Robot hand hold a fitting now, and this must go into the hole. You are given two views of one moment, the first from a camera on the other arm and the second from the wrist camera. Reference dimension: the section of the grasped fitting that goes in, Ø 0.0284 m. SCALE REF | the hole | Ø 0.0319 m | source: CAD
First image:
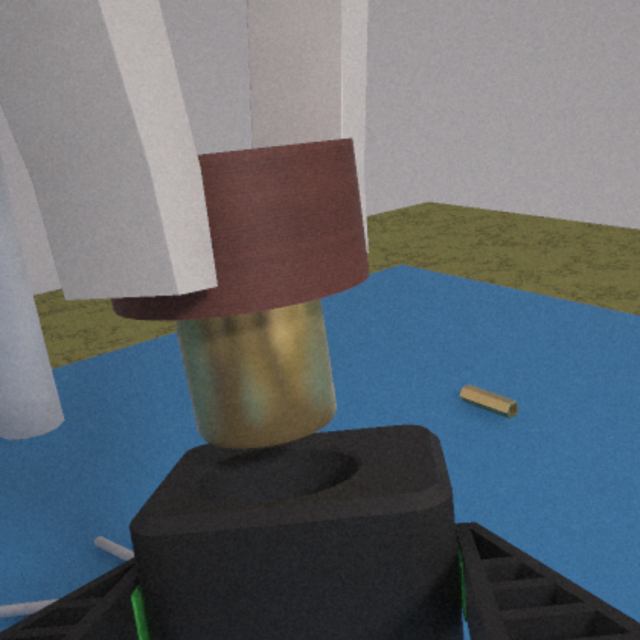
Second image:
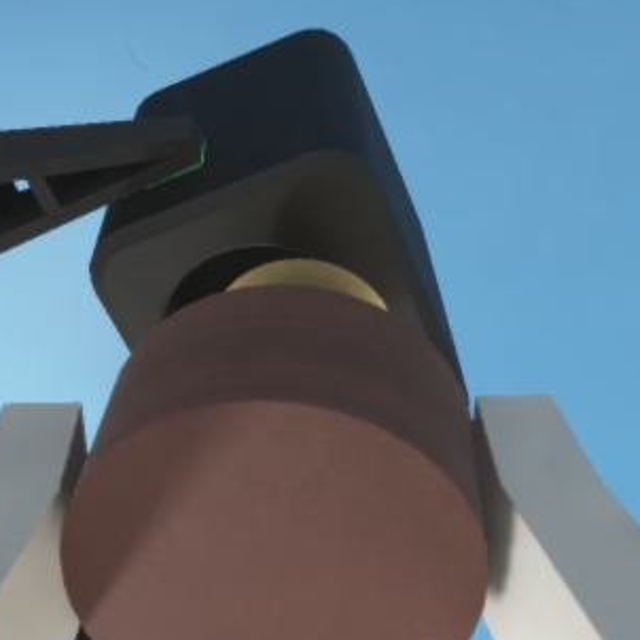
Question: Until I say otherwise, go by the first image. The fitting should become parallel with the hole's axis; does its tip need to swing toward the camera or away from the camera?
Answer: Toward

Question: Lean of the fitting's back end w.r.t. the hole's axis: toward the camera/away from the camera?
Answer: Toward

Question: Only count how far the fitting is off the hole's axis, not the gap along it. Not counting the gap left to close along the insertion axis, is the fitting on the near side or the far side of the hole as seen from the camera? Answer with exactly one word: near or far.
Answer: far

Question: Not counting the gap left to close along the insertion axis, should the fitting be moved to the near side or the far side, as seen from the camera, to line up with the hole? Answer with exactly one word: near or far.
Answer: near

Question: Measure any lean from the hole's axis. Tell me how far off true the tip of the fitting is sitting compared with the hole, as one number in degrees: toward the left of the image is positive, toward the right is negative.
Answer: -2°

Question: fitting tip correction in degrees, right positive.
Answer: -2
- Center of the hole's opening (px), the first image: (277,471)
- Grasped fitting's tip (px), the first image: (269,422)
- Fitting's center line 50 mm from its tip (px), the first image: (224,170)
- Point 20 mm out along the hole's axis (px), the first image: (264,372)
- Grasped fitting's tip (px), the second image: (302,337)
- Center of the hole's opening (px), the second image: (261,337)
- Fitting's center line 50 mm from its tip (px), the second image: (275,559)
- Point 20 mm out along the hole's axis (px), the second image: (260,406)
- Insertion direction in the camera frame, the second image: [-0.04, -0.50, 0.87]
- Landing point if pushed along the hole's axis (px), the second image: (301,311)
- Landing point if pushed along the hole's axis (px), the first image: (274,459)

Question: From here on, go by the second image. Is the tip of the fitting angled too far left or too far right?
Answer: Too far right

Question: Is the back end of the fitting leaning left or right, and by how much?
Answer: Left, 5°
